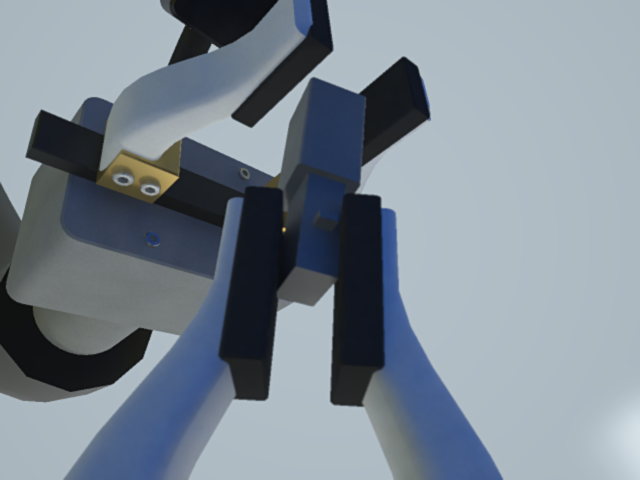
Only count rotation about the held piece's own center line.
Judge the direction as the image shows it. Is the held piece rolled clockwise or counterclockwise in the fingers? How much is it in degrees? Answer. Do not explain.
clockwise, 18°

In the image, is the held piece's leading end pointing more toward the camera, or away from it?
away

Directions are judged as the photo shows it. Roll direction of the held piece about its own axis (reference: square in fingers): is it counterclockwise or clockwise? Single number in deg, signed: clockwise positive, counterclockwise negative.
18

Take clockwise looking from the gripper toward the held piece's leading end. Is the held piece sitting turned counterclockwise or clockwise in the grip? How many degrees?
clockwise, 18°
